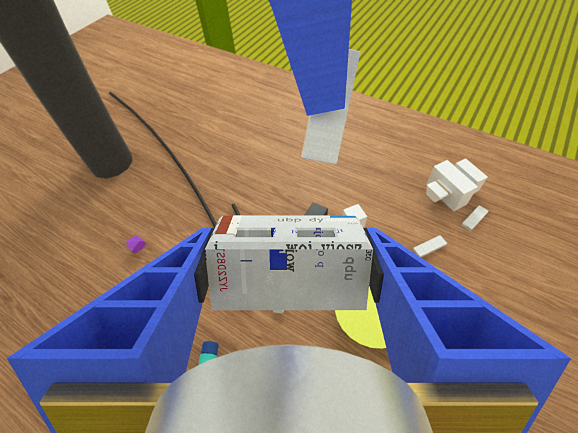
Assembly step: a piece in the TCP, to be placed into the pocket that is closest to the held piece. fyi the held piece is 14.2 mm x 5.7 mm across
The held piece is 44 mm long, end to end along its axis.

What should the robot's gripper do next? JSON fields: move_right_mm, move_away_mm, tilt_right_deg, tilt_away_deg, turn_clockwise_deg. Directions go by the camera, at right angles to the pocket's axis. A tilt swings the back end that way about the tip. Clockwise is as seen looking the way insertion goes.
{"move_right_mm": 0.0, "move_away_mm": -7.4, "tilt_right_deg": -10, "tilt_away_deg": -12, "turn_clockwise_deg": 4}
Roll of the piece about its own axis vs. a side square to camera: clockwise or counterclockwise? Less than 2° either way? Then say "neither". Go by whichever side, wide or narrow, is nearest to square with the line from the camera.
counterclockwise
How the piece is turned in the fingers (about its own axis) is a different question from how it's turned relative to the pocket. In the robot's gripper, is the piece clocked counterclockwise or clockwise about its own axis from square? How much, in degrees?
counterclockwise, 4°
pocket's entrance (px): (316, 232)
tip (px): (318, 161)
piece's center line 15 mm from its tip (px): (325, 124)
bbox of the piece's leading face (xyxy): [301, 157, 336, 164]
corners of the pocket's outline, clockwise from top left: (296, 228), (333, 228), (335, 236), (297, 236)
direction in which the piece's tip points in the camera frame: [-0.18, 0.96, 0.20]
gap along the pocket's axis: 29.4 mm
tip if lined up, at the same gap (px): (318, 165)
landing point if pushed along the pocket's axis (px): (316, 225)
